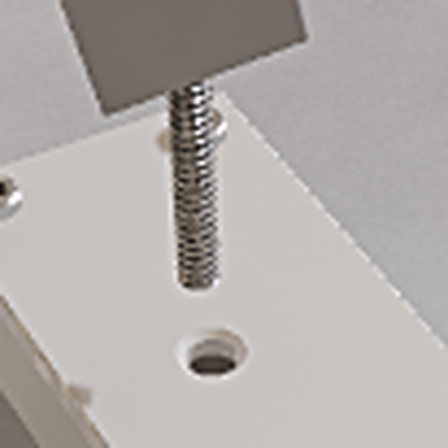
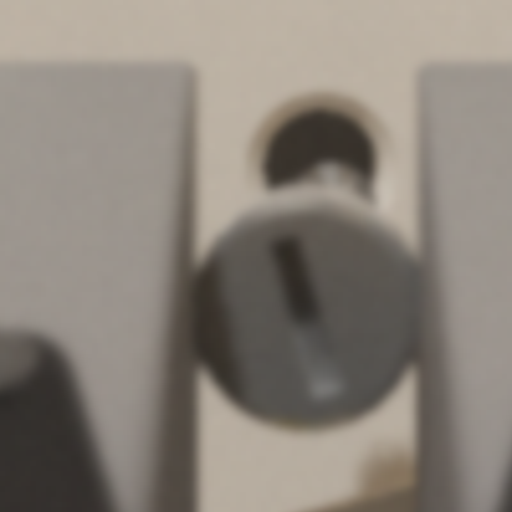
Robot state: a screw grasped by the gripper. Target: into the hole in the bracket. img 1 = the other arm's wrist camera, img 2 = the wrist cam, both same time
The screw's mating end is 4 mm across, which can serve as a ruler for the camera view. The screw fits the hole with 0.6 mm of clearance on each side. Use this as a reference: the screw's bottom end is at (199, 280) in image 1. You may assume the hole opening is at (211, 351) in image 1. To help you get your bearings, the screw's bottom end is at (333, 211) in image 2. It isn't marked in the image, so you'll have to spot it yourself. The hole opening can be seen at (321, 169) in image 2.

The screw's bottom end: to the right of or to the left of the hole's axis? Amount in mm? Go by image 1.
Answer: left, 1 mm

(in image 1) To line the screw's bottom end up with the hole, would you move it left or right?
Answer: right

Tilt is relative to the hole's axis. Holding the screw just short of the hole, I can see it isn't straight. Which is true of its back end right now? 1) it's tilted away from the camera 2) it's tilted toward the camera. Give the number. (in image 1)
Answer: 1

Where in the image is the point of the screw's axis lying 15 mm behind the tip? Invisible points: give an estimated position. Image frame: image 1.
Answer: (191, 124)

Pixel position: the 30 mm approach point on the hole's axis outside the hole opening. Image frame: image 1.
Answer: (201, 59)

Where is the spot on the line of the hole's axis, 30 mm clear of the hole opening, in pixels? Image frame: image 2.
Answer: (363, 250)

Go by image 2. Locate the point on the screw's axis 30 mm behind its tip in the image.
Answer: (308, 306)

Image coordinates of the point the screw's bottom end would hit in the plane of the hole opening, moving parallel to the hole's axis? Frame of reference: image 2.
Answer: (322, 190)

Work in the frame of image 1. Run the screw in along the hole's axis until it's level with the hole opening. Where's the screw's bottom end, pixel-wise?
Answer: (201, 353)

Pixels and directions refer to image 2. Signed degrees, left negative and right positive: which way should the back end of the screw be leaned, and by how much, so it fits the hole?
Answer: +5°
